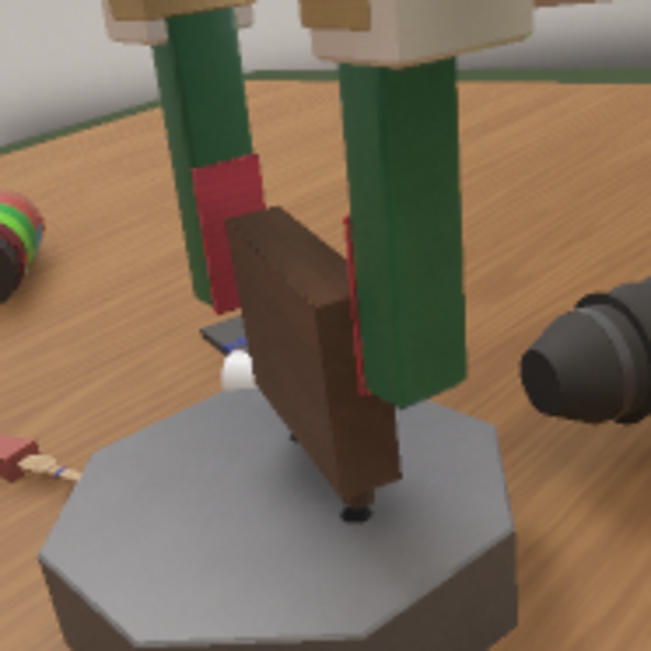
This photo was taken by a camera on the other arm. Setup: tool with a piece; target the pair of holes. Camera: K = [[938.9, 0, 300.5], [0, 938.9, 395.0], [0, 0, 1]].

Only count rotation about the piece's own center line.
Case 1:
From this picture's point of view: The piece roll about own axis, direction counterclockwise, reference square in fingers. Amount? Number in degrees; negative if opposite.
-13
